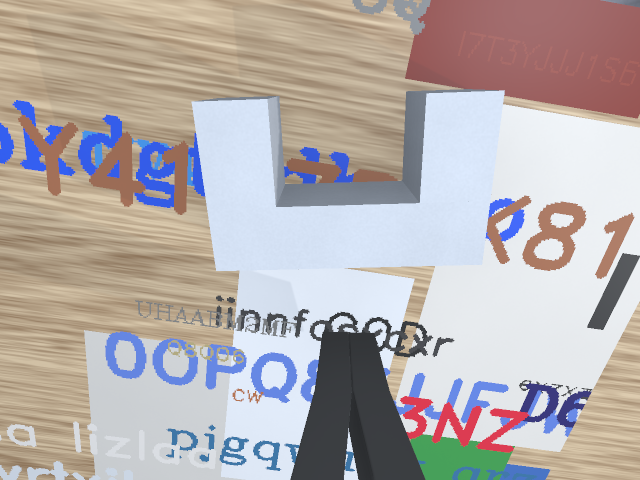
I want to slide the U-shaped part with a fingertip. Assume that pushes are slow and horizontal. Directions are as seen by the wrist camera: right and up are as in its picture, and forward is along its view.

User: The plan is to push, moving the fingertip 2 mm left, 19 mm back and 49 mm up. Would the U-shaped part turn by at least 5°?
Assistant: No.

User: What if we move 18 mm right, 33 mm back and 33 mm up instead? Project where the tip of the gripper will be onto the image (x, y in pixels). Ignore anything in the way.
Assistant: (422, 267)

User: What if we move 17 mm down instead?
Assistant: (347, 401)

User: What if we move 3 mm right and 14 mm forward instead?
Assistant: (351, 342)

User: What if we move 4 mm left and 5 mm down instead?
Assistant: (336, 367)

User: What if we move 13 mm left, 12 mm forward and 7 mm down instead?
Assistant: (311, 363)
